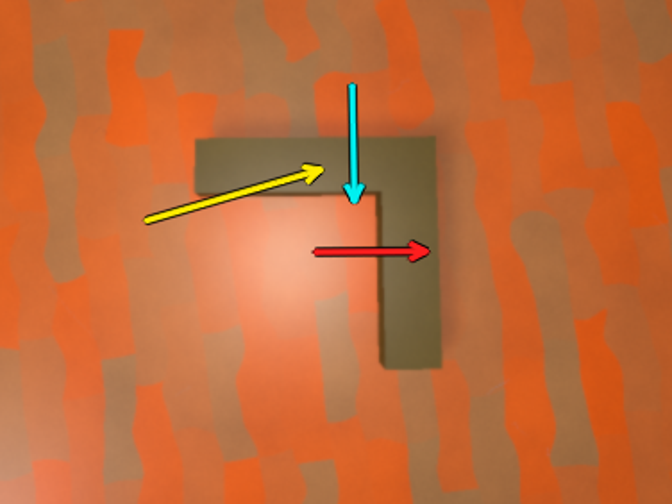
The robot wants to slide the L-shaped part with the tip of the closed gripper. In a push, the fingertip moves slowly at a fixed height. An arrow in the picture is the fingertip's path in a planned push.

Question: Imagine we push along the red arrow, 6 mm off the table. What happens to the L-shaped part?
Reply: It slides, and turns counterclockwise by about 15° (seen from above).

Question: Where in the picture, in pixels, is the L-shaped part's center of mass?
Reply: [352, 213]

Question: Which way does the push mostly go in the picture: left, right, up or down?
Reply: right

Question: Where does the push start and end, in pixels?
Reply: From [316, 252] to [425, 251]
